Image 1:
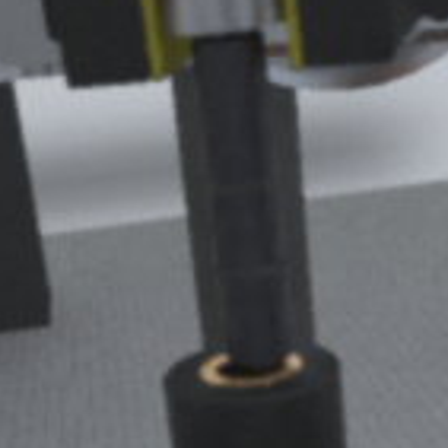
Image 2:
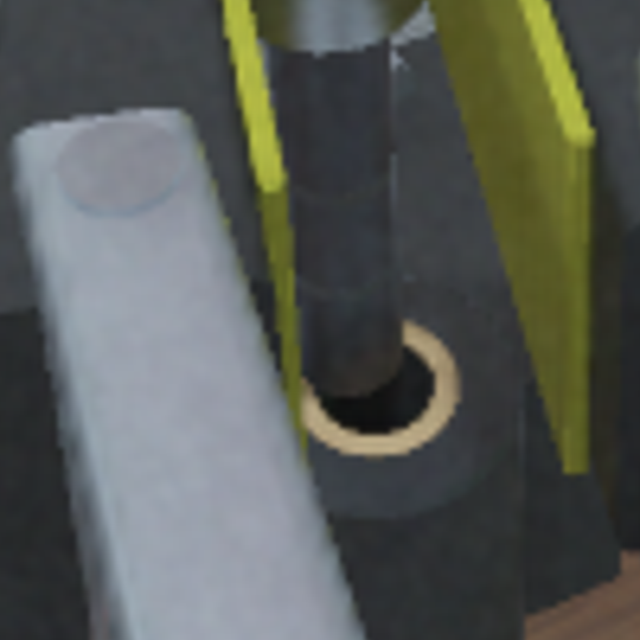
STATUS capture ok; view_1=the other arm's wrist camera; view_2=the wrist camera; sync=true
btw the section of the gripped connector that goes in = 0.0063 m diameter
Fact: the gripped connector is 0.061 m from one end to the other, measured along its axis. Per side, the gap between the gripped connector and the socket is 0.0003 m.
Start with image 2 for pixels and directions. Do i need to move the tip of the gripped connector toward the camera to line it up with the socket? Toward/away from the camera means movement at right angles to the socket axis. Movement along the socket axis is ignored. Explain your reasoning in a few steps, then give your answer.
Image 2: tip at (347, 361), socket at (374, 385)
Image 1: tip at (261, 363), socket at (250, 367)
Let g be the gap along the axis, d the offset away from image 2's camera, and s the offset to the right in image 2
s ≈ -1.5 mm
In image 2 it looks 1.4 mm out along the axis: 0.61 g + 0.79 d + 0.01 s = 1.4
In image 1 it looks 0.3 mm out along the axis: 0.94 g - 0.32 d + 0.1 s = 0.3
Solving: g = 0.9 mm, d = 1.1 mm
Final answer: yes
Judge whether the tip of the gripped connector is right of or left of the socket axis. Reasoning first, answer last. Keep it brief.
Tip at (347, 361), socket at (374, 385)
Gap along the axis ≈ 0.8 mm
Pushed straight in, it lands at (348, 370)
Its miss has a component of 25.6 px left
Scale that way ≈ 17.52 px/mm
Offset = 25.6 / 17.52 = 1.5 mm
Final answer: left
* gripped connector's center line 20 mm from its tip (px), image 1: (238, 146)
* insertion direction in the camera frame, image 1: [0.10, 0.91, 0.41]
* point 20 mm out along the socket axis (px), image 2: (362, 142)
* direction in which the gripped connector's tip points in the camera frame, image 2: [0.06, 0.80, 0.60]
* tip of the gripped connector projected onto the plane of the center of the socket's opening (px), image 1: (262, 371)
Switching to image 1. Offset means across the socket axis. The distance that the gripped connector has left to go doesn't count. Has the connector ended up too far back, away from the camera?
No
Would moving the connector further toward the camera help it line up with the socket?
No
